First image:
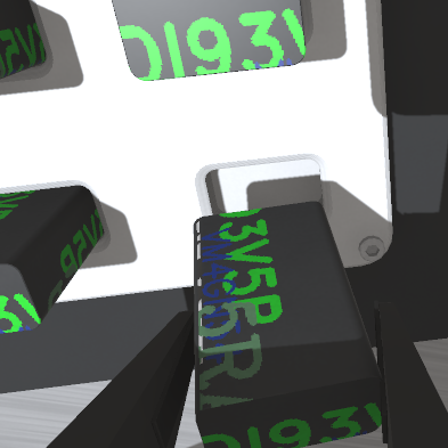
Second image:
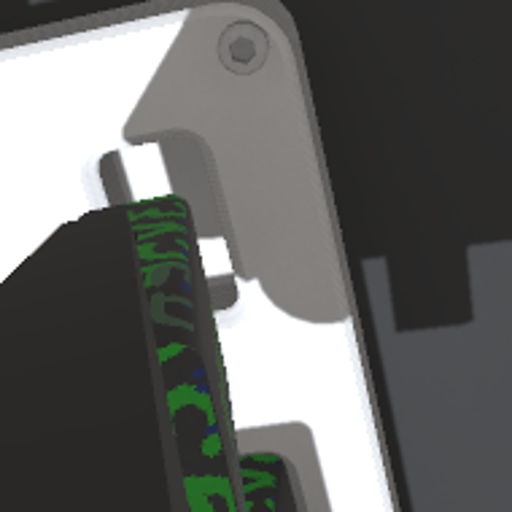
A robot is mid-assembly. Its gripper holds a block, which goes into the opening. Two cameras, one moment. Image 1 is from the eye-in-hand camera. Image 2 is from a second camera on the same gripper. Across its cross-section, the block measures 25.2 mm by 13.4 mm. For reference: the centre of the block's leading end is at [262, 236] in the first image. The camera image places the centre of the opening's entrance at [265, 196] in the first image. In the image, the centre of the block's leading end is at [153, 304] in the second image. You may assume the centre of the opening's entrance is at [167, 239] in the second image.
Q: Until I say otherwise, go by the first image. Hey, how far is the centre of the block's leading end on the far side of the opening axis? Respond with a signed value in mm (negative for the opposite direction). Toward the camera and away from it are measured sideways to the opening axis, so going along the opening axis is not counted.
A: 1.3

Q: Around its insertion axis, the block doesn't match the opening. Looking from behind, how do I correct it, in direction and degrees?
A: Counter-clockwise by 2°

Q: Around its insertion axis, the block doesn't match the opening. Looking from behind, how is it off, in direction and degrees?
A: Clockwise by 2°

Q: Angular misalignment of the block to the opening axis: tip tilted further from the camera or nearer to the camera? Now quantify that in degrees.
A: Nearer, 10 deg

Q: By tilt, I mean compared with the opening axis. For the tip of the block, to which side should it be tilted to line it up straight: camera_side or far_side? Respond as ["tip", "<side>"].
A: ["tip", "far_side"]

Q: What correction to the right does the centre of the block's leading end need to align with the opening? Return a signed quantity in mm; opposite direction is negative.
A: -0.3

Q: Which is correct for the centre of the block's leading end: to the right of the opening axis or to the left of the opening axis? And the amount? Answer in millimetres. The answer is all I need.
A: Right, 0.3 mm

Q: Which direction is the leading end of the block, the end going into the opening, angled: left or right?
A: left

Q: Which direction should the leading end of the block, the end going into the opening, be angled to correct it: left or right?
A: right
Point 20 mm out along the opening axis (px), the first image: [261, 235]
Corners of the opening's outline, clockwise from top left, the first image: [201, 173], [318, 160], [325, 218], [214, 231]
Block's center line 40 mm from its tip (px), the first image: [291, 402]
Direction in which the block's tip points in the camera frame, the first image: [-0.21, -0.61, 0.77]
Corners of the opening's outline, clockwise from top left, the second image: [89, 160], [193, 139], [241, 314], [143, 329]
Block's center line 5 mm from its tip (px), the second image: [152, 320]
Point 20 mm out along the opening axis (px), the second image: [138, 315]
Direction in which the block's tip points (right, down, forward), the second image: [-0.07, -0.30, 0.95]
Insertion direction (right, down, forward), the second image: [0.10, -0.45, 0.89]
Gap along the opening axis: 17.7 mm
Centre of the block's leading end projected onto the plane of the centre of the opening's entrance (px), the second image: [176, 238]
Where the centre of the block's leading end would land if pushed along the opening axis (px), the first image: [265, 202]

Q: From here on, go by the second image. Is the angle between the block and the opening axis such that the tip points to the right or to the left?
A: Left

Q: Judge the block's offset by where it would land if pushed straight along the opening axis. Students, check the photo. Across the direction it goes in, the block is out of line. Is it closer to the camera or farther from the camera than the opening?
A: Closer

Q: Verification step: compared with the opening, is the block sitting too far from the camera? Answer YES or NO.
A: NO
